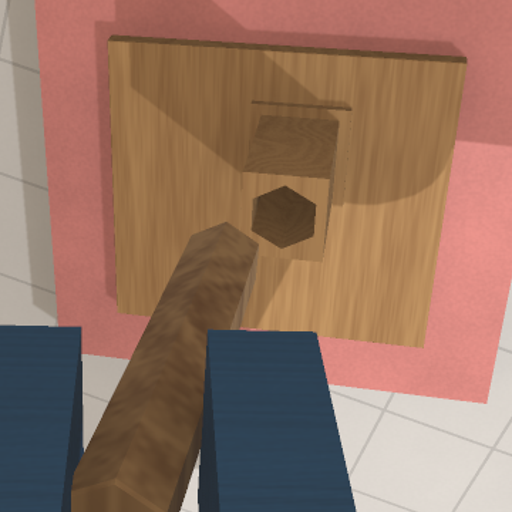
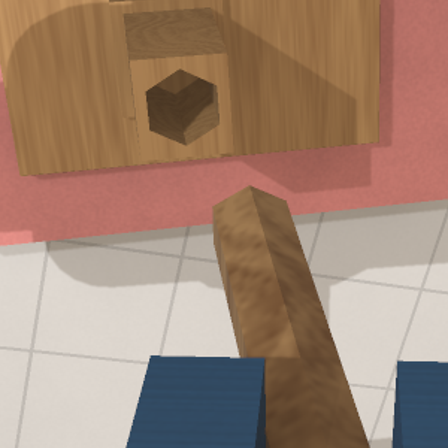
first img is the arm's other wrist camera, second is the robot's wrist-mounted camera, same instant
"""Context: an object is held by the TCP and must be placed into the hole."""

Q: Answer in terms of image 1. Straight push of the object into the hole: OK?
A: No. Tilt the object's rear end 6 deg to the far side, pivoting on its tip. Shift the object 7.2 mm right and 5.5 mm to the far side. Then guide it straight in.
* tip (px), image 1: [224, 256]
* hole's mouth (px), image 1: [283, 217]
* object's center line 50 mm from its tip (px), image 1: [141, 459]
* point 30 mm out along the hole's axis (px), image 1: [259, 319]
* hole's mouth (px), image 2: [183, 108]
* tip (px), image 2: [249, 220]
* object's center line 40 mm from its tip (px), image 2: [307, 428]
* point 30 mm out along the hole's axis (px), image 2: [203, 195]
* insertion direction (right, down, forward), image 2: [-0.20, -0.50, 0.84]
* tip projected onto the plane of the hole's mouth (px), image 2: [226, 146]
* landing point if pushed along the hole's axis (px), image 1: [248, 178]

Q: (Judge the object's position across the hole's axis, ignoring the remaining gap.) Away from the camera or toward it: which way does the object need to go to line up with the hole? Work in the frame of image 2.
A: toward

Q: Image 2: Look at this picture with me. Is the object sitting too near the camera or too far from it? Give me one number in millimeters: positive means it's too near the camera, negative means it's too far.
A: -7.6 mm

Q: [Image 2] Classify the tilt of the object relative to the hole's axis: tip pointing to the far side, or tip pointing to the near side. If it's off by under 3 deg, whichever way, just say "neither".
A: near side
